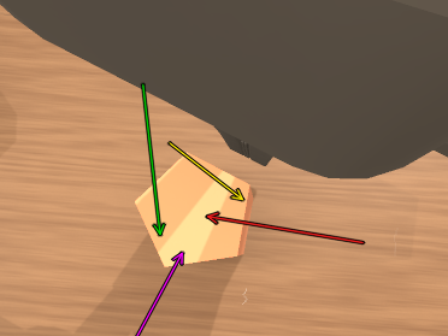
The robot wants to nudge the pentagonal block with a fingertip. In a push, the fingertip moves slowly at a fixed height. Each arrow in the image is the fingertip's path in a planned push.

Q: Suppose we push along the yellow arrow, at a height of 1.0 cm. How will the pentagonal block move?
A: It slides, and turns clockwise by about 60° (seen from above).
